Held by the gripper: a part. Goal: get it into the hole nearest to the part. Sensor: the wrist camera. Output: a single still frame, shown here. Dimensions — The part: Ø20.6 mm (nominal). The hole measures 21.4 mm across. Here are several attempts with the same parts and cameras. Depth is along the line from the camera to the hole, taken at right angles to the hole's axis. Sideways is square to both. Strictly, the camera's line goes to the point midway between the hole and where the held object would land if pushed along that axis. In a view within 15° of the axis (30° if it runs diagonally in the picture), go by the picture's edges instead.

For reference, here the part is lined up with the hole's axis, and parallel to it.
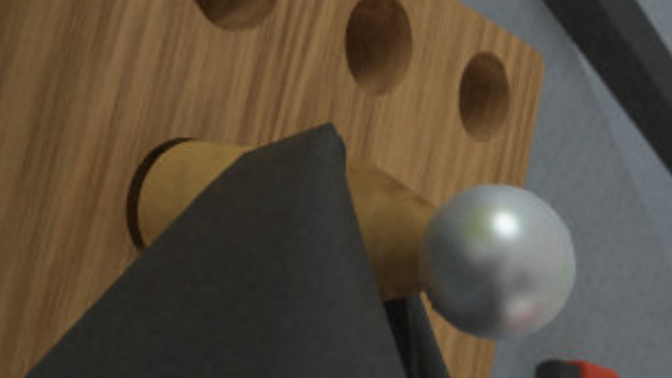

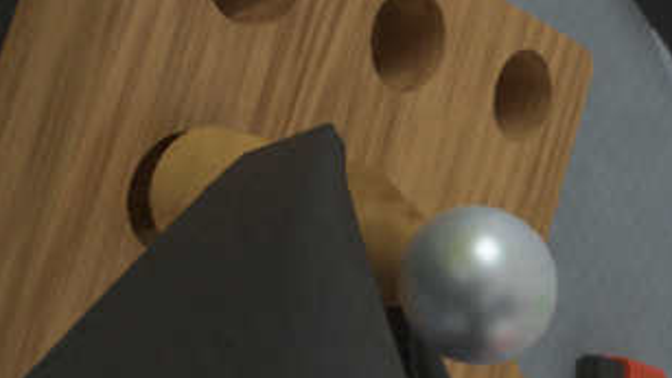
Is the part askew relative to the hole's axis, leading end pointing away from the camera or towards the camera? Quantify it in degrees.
0 degrees

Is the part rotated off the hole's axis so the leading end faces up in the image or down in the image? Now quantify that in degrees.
0 degrees

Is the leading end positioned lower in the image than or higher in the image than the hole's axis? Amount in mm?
higher, 2.1 mm

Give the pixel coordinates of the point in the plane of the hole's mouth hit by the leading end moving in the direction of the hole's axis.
(193, 184)

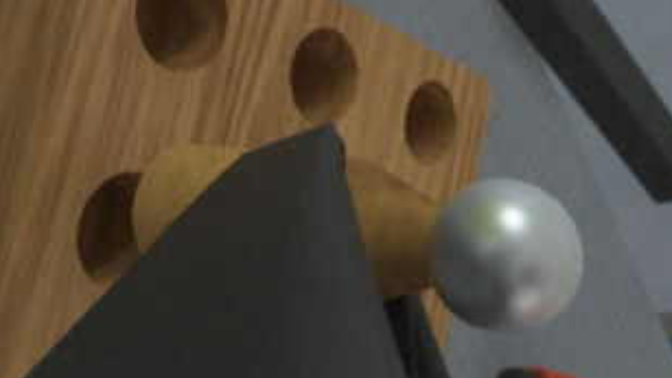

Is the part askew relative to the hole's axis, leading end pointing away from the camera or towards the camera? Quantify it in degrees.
towards, 3 degrees

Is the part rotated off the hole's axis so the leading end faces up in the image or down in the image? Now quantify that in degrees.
down, 2 degrees

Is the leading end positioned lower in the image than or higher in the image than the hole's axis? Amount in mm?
higher, 5.5 mm

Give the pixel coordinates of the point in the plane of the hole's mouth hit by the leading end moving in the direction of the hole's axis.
(113, 195)

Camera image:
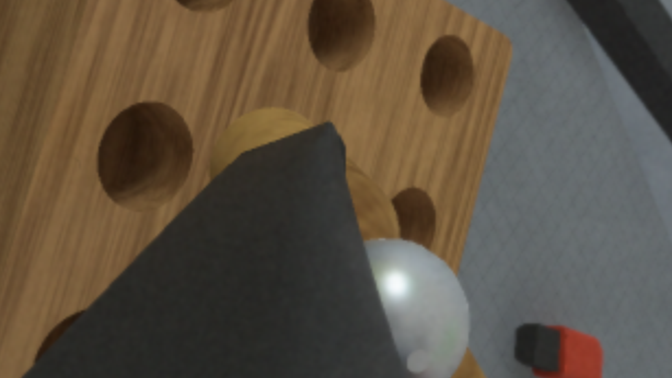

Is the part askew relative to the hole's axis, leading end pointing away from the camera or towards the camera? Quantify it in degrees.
away, 23 degrees

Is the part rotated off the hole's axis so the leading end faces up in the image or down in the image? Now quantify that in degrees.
up, 15 degrees

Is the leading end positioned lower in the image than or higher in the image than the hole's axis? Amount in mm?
higher, 3.7 mm

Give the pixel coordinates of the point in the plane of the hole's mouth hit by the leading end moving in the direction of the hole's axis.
(166, 141)

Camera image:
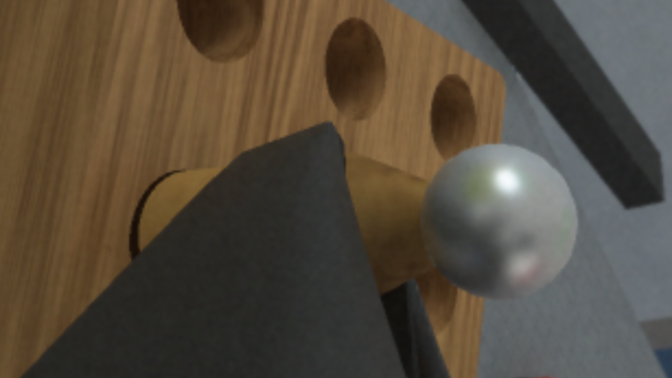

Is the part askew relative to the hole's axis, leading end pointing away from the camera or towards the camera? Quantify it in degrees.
away, 5 degrees

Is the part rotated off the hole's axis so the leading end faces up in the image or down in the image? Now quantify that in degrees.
down, 5 degrees

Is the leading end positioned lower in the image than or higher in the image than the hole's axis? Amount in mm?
higher, 0.2 mm

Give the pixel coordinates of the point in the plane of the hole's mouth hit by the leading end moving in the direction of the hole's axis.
(180, 234)

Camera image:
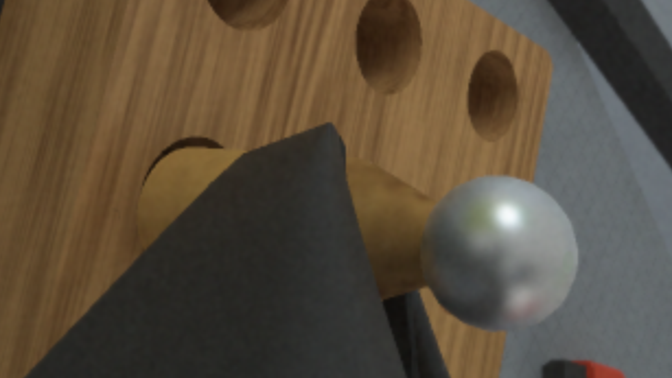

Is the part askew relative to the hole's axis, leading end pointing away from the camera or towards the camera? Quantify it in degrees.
0 degrees

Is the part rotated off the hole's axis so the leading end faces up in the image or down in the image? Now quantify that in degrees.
down, 2 degrees

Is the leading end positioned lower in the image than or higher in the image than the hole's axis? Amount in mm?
lower, 1.6 mm

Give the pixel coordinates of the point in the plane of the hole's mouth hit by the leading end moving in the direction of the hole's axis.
(185, 210)

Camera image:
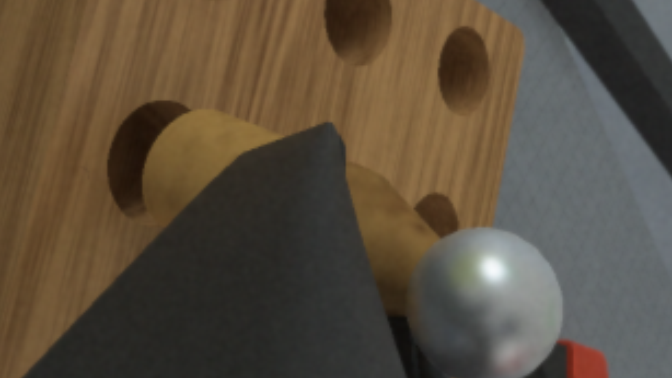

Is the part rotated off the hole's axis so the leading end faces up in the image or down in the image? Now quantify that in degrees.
up, 11 degrees

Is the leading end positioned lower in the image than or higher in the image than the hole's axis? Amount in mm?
lower, 0.3 mm

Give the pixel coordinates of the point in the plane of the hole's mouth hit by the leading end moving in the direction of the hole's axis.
(162, 165)

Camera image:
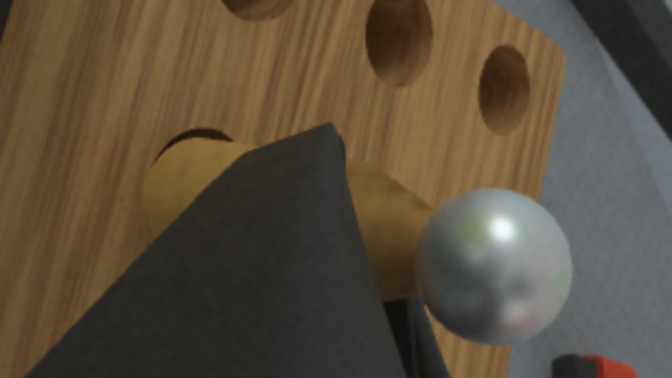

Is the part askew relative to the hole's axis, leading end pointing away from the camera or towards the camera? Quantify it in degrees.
0 degrees

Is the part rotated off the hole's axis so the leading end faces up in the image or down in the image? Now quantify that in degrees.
0 degrees

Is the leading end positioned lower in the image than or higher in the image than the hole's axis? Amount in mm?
lower, 1.6 mm

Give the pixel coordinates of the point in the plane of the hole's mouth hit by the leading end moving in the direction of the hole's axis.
(191, 201)
